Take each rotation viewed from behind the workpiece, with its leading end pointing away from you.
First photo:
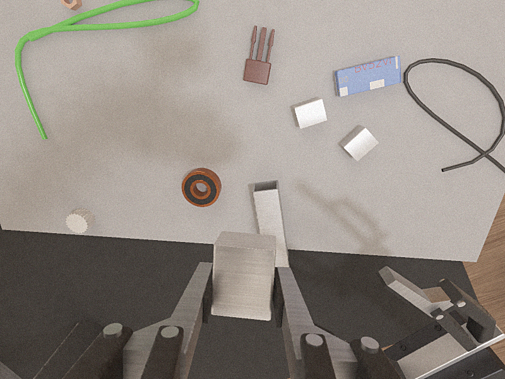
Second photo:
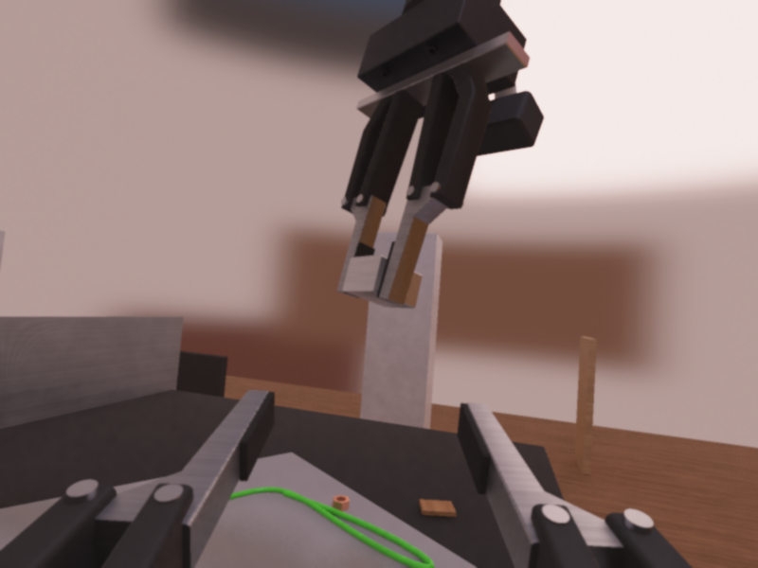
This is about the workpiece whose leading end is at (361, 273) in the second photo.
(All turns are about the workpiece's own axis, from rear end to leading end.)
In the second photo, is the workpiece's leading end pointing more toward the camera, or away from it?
Toward
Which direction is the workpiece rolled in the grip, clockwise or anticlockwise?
Clockwise
